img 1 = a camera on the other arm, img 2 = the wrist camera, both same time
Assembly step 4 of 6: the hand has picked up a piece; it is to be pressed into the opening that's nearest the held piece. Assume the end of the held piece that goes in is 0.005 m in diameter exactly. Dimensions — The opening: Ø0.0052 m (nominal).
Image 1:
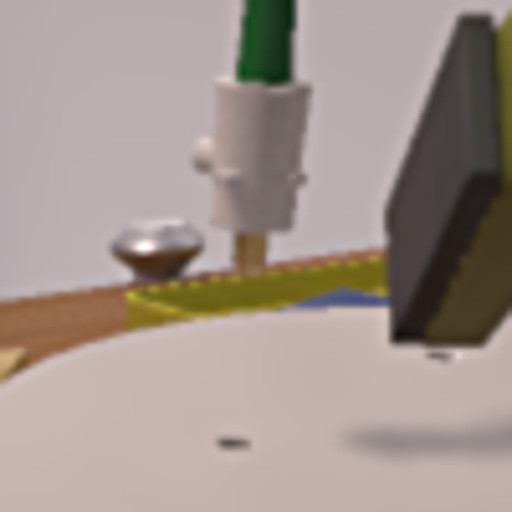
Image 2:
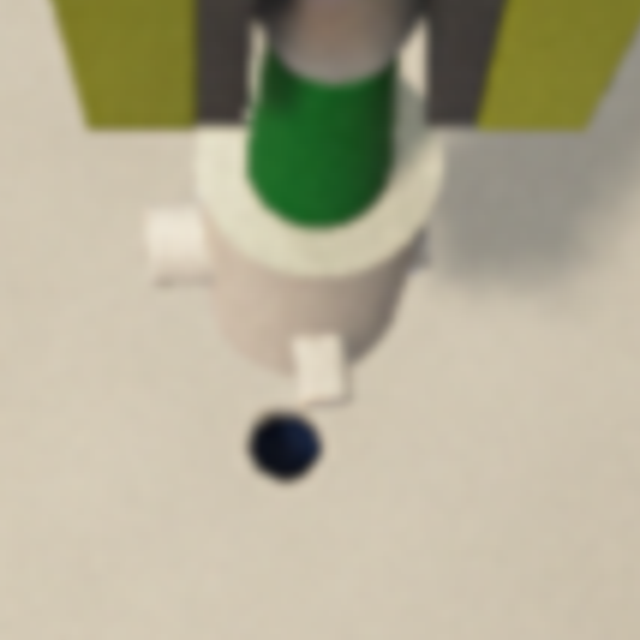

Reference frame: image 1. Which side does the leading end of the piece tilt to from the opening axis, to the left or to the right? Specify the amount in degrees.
0.0°
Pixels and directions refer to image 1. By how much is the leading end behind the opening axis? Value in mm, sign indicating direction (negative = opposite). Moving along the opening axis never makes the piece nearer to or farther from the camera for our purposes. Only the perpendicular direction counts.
0
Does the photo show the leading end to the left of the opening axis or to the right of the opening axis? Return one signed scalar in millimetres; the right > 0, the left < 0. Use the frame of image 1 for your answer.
0
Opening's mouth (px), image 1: [234, 442]
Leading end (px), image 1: [247, 274]
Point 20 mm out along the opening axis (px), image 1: [245, 306]
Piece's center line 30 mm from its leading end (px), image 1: [266, 48]
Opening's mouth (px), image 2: [286, 443]
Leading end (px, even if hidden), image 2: [299, 324]
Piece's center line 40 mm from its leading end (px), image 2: [332, 43]
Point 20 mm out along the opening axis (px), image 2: [297, 348]
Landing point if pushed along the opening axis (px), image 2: [286, 443]
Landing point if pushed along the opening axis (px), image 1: [234, 442]
